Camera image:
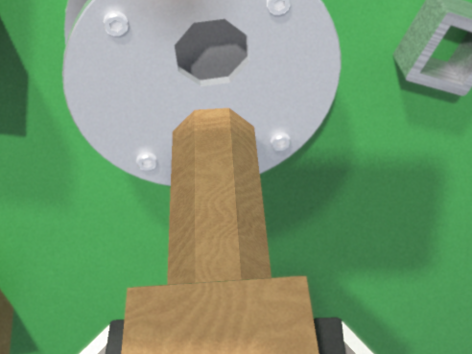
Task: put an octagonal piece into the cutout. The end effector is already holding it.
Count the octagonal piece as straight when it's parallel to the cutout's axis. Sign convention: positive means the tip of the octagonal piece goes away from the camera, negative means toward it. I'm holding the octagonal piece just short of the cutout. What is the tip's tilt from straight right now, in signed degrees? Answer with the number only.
3

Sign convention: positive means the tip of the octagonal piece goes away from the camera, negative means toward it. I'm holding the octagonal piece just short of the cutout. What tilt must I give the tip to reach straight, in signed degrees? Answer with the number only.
-3

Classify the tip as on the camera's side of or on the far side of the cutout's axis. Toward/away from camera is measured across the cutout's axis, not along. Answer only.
Far side

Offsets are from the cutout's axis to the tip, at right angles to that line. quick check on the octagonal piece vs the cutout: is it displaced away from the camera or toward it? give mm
away from the camera, 2.6 mm

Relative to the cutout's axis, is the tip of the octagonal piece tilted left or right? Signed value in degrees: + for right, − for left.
5

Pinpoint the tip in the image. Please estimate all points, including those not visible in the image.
(214, 139)

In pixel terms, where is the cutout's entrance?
(212, 53)

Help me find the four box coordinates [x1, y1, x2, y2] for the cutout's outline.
[174, 19, 248, 85]

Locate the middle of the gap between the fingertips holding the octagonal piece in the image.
(226, 328)

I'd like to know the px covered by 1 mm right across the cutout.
3.7

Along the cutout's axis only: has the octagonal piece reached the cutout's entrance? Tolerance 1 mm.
No

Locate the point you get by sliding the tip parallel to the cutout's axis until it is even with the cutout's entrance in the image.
(199, 65)

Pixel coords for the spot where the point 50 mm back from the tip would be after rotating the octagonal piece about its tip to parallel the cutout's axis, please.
(248, 308)

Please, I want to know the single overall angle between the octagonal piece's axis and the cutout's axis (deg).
6 degrees
